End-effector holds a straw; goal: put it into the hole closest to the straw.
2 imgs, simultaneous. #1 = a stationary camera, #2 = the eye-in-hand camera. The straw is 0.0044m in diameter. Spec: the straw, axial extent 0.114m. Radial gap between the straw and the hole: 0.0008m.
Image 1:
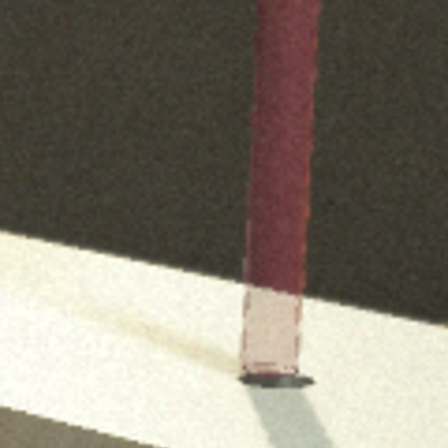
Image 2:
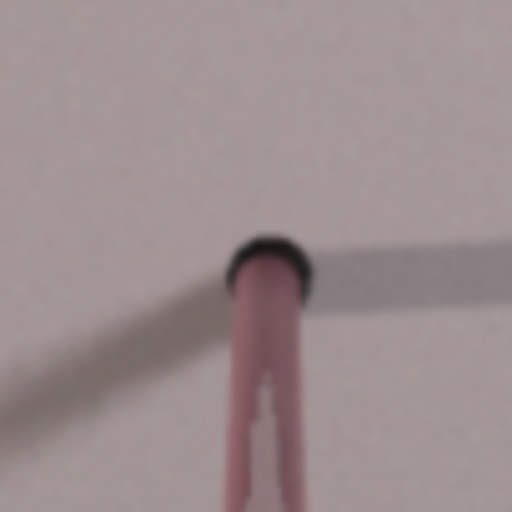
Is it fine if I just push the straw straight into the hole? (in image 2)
Yes. It's lined up and straight, so guide it straight in.
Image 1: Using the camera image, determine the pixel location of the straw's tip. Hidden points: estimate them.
[269, 370]
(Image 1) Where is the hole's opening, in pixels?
[276, 380]
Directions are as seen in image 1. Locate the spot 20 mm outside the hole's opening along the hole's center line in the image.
[290, 110]
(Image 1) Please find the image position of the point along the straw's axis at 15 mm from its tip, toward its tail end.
[279, 169]
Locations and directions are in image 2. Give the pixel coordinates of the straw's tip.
[266, 288]
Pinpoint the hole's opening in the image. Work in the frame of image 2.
[270, 278]
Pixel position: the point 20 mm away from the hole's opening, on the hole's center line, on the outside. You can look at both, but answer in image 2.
[269, 353]
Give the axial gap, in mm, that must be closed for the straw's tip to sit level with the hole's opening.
0.7 mm
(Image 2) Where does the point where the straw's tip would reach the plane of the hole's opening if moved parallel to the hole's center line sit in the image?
[266, 286]
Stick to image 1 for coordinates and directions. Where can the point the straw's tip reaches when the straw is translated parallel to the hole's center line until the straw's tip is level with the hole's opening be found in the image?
[268, 379]
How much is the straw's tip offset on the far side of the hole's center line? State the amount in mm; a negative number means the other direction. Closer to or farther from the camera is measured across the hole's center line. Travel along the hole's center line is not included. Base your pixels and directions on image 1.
0.2
